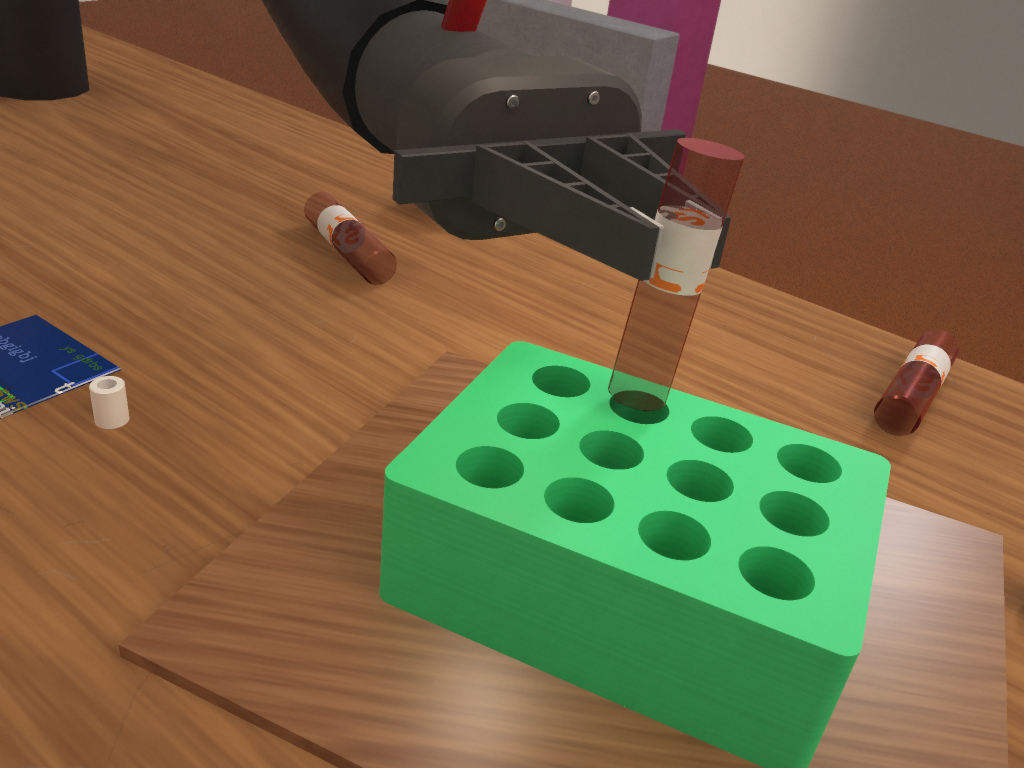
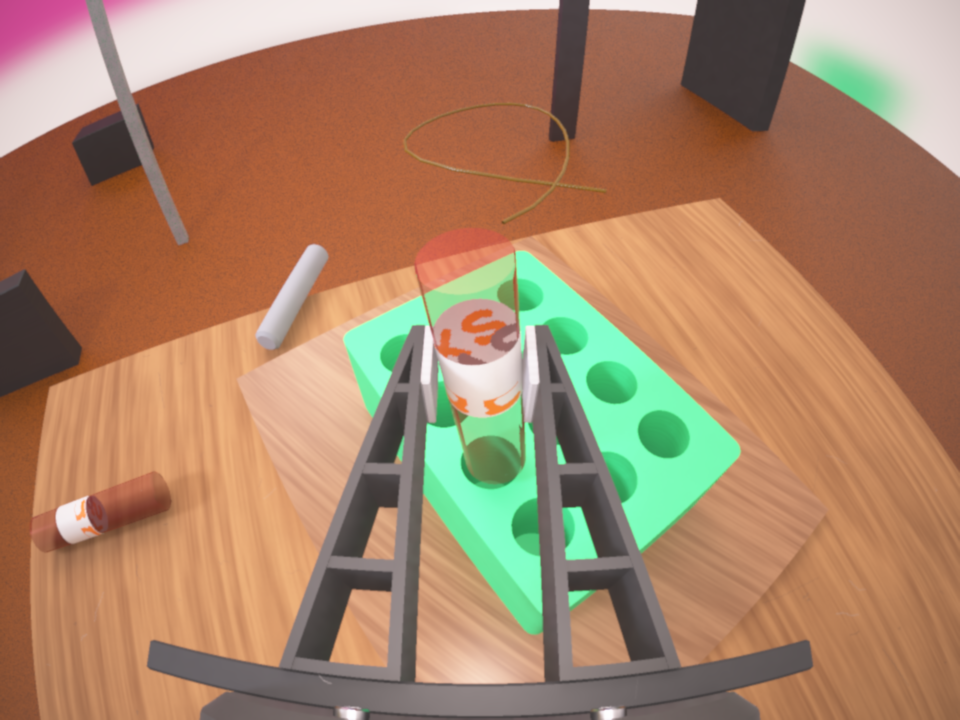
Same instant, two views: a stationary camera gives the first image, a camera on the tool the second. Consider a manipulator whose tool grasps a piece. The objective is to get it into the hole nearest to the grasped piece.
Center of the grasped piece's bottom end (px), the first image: (636, 396)
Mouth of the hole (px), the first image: (639, 406)
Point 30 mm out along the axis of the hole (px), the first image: (656, 328)
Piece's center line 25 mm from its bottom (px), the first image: (656, 330)
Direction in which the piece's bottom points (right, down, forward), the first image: [-0.19, 0.86, 0.48]
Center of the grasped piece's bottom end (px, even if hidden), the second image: (496, 458)
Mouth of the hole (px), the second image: (490, 461)
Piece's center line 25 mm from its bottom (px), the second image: (489, 418)
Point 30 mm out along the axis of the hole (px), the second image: (492, 414)
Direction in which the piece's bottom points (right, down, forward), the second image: [0.10, 0.61, 0.78]
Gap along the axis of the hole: 4 mm
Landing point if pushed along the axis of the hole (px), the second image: (495, 463)
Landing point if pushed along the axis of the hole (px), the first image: (634, 406)
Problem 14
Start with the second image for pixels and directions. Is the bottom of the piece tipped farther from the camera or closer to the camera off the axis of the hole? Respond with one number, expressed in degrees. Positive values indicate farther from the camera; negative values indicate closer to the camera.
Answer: +0.5
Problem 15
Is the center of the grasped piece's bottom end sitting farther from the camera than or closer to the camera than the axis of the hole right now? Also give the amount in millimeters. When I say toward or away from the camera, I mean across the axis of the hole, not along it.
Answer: 1 mm closer
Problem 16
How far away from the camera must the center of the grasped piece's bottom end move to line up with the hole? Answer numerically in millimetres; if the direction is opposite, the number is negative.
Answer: +1
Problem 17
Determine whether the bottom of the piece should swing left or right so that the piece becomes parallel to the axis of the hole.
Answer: Left
